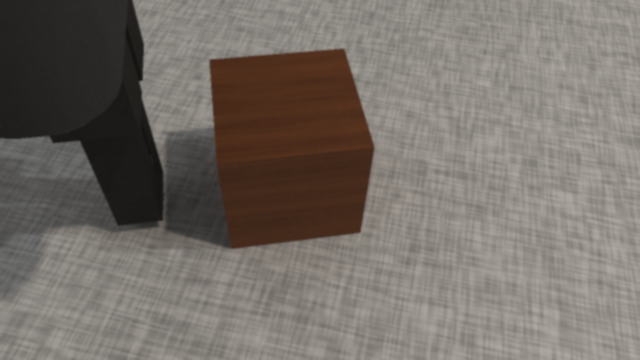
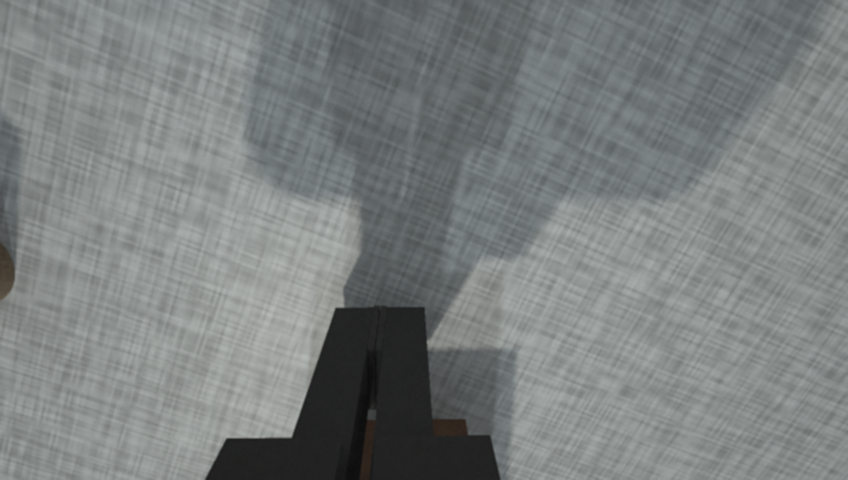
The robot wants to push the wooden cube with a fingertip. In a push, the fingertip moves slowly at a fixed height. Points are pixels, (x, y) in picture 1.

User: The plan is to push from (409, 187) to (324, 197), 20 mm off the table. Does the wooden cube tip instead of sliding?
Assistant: No
